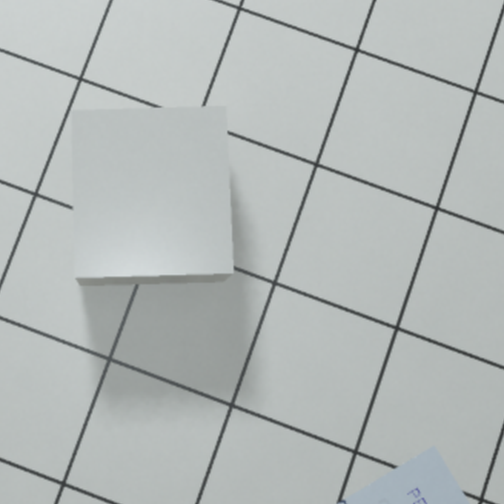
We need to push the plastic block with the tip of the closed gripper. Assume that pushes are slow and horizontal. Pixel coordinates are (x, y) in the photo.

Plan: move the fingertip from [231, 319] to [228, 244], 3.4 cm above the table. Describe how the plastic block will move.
It slides, and turns counterclockwise by about 20° (seen from above).
